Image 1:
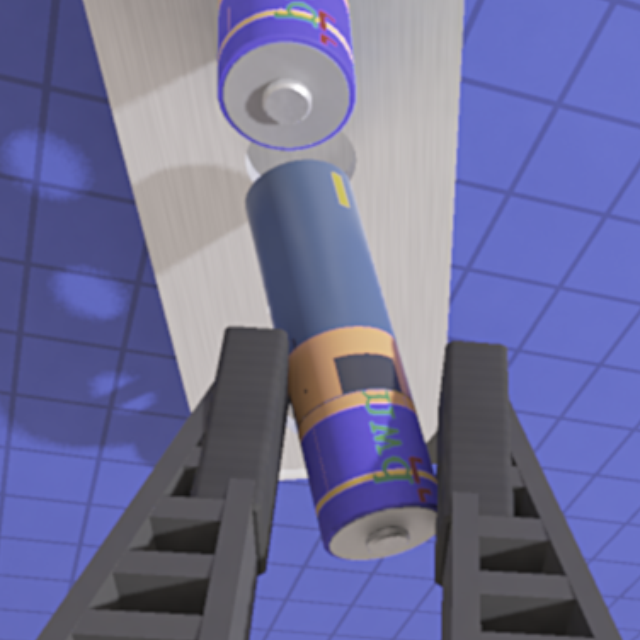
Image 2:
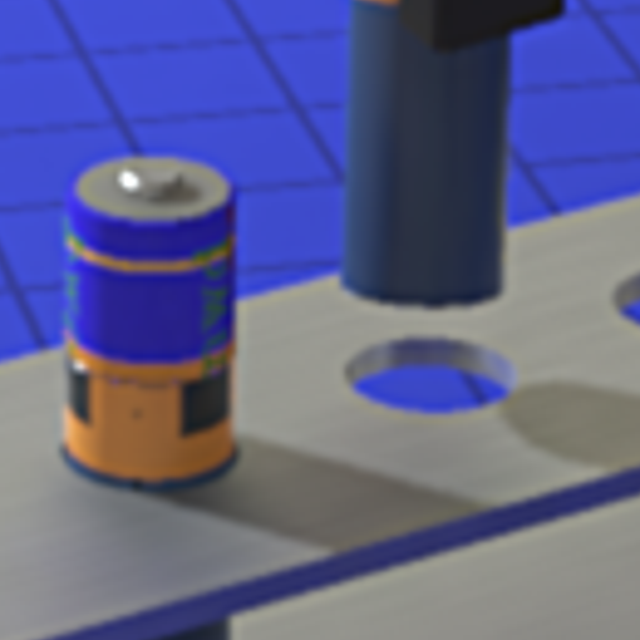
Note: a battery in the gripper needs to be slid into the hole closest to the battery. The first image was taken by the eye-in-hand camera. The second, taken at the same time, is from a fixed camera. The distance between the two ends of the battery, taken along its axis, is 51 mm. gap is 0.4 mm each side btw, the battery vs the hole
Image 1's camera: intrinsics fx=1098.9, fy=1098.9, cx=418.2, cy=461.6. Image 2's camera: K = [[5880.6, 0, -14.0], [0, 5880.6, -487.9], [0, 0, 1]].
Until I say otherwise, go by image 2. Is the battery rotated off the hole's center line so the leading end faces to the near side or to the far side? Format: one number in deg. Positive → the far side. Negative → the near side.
-12
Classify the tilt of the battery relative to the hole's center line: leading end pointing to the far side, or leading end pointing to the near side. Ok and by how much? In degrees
12° to the near side
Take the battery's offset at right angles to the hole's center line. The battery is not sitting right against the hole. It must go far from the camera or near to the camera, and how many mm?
Far from the camera, by 1 mm.
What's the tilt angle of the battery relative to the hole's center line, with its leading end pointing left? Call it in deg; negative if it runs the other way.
1
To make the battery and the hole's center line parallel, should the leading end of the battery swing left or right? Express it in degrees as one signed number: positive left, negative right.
-1
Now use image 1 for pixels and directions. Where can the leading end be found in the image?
x=298, y=196
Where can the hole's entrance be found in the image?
x=301, y=162
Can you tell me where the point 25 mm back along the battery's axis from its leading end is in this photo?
x=338, y=351
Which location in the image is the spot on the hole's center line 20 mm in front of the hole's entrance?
x=305, y=267
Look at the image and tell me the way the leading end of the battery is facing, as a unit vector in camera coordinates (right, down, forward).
[-0.25, -0.87, 0.44]
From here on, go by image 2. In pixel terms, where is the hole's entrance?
x=431, y=374
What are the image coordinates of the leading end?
x=422, y=291
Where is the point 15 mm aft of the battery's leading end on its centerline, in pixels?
x=427, y=122
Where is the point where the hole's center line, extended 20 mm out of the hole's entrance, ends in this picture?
x=436, y=164
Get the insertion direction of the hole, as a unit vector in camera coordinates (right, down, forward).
[0.00, 0.95, 0.30]
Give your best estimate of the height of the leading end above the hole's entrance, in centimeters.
0.9
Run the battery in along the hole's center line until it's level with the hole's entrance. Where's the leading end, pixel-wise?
x=420, y=380
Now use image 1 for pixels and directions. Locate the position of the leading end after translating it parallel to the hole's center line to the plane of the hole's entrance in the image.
x=296, y=153
